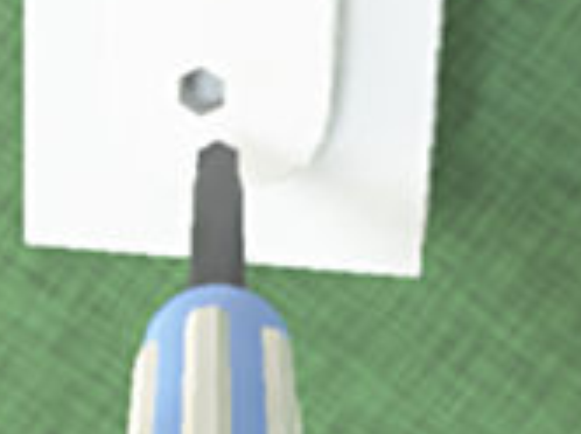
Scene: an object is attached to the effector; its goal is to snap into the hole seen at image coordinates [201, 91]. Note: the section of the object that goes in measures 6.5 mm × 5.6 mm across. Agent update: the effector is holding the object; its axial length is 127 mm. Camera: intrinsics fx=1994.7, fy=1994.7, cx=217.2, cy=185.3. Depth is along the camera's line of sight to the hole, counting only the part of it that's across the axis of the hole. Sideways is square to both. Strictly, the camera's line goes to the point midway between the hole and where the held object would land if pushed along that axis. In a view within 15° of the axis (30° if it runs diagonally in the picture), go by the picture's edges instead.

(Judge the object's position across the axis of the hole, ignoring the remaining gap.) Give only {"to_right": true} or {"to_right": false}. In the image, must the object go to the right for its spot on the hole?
{"to_right": false}

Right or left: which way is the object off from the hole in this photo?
It's off to the right.

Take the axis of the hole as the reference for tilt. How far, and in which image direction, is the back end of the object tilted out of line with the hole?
8° to the right

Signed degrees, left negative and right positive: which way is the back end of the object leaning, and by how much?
+8°

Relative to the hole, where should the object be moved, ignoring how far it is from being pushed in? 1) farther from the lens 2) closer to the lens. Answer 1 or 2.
2
